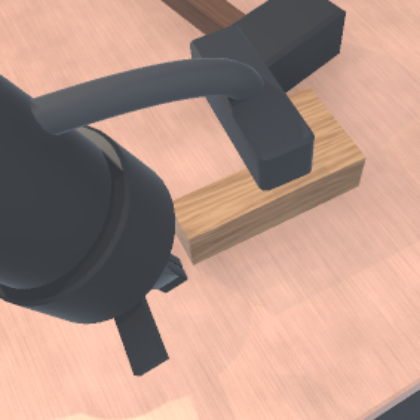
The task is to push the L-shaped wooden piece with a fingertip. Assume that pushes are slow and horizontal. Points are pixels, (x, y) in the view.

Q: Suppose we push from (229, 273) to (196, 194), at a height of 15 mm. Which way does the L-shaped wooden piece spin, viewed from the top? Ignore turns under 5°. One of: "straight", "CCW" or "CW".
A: CW
